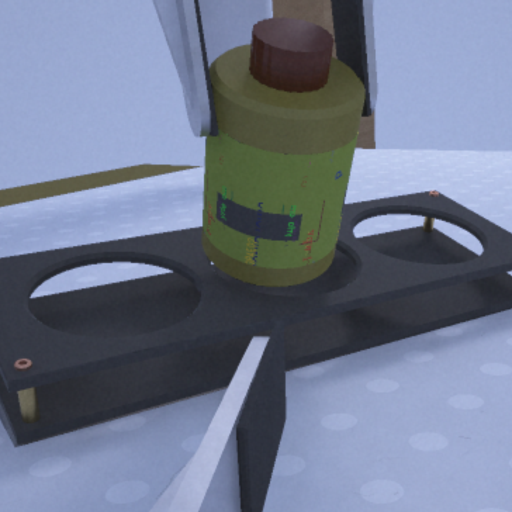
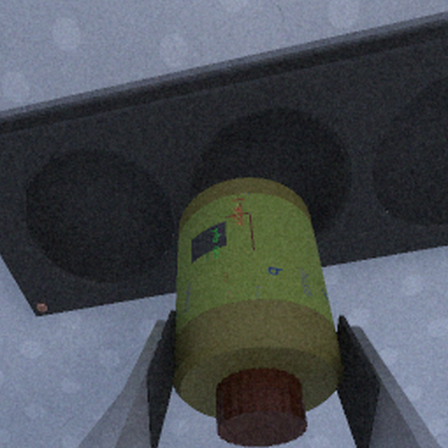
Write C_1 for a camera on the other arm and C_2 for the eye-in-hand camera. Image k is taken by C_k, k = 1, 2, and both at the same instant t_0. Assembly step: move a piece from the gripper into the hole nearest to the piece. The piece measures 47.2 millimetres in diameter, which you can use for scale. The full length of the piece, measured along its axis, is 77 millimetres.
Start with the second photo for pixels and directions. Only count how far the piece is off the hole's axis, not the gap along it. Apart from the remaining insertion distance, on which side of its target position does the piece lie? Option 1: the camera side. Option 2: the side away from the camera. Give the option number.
2
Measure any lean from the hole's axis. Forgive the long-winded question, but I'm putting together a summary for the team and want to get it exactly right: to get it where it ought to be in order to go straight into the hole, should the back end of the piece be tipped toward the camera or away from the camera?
Toward
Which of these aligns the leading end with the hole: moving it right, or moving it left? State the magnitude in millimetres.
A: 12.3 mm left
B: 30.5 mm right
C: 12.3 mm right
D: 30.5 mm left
C
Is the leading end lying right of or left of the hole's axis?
Left
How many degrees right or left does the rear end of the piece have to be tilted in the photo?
4° right.
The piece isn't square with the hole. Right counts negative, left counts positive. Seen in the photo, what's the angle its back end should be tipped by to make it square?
-4°
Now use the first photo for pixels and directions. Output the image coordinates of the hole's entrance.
(285, 258)
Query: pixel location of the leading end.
(268, 247)
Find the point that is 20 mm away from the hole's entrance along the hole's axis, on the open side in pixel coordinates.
(288, 208)
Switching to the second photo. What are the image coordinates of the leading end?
(243, 229)
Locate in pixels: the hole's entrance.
(270, 193)
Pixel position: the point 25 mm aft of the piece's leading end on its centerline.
(248, 281)
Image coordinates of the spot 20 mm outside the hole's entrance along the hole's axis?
(278, 220)
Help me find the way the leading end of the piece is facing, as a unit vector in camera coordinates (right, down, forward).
[-0.01, -0.80, 0.60]
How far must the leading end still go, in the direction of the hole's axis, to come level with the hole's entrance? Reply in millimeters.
9.7 mm
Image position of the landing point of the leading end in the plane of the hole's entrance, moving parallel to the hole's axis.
(241, 216)
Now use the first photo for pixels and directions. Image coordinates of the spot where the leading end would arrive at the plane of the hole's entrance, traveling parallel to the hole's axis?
(267, 271)
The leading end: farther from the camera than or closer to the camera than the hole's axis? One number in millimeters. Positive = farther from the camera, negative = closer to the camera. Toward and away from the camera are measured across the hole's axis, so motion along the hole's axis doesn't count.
-12.2
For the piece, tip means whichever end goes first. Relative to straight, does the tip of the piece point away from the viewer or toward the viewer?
away
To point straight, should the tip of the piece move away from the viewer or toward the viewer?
toward
